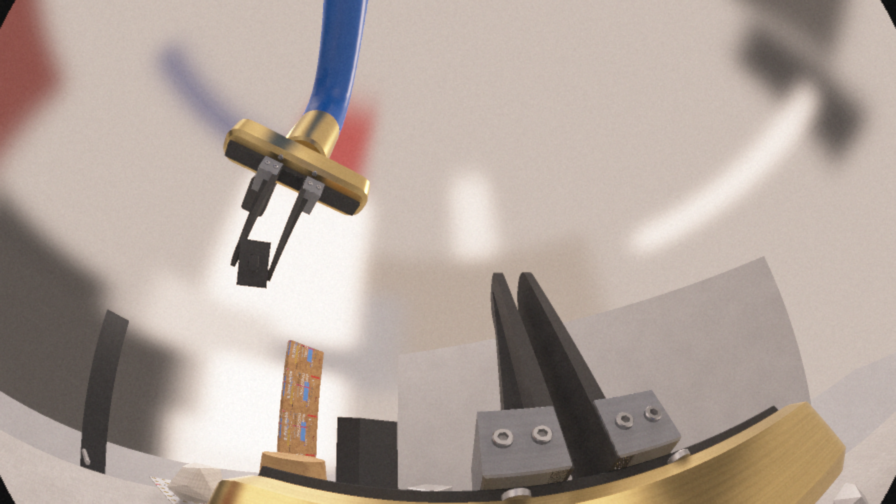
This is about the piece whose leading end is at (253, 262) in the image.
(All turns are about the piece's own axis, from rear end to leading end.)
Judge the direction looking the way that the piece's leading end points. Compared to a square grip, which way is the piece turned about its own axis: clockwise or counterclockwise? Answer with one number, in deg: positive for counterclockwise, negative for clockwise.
-15
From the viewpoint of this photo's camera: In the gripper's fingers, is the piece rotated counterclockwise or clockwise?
counterclockwise
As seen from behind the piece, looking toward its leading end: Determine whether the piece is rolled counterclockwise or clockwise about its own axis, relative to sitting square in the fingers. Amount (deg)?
15° clockwise
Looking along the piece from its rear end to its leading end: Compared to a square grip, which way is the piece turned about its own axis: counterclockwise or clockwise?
clockwise
